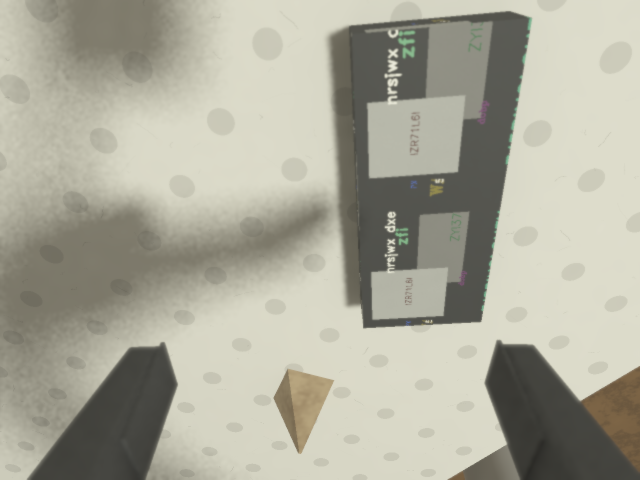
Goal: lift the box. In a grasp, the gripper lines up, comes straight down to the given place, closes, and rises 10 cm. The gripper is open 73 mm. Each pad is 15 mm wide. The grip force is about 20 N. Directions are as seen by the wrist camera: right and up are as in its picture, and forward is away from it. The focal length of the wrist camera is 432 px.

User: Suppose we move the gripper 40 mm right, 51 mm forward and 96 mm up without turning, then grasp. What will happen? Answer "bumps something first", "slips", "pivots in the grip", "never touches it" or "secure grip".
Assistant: secure grip

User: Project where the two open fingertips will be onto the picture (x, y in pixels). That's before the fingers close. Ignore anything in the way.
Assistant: [335, 48] and [546, 43]

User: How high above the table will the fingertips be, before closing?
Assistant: 9 mm

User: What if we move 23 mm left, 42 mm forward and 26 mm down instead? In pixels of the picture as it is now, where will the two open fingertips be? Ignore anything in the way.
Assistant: [146, 405] and [368, 405]
